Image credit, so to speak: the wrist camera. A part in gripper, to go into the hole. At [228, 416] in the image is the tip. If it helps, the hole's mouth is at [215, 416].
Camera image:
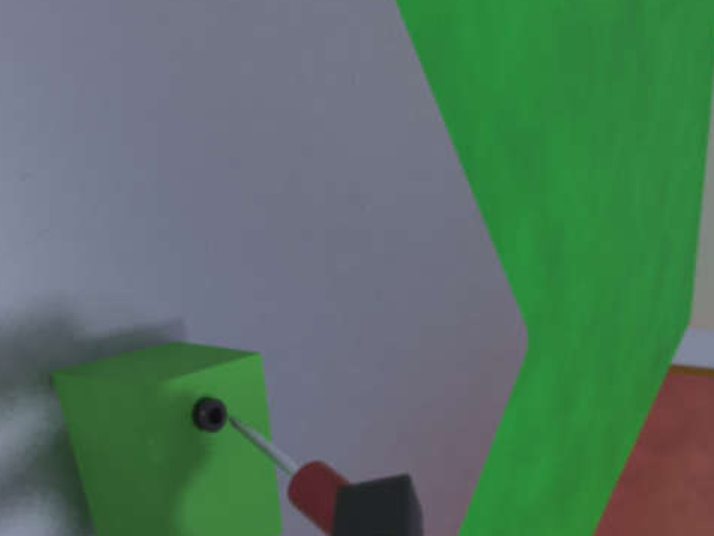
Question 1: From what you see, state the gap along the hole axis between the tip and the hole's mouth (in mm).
3.1 mm

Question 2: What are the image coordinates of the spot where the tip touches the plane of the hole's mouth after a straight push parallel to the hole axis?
[218, 413]

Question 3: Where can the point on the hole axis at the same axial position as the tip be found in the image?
[225, 418]

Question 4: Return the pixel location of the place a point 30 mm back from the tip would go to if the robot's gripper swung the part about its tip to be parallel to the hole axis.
[341, 440]

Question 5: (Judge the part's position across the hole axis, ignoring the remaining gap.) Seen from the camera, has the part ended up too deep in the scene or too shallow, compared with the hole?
Too deep

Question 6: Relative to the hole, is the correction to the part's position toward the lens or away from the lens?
Toward the lens

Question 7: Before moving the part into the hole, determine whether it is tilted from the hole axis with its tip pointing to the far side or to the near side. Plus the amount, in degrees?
Far side, 13°

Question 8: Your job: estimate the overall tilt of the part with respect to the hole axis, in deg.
20°

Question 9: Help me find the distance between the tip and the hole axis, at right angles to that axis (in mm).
0.9 mm
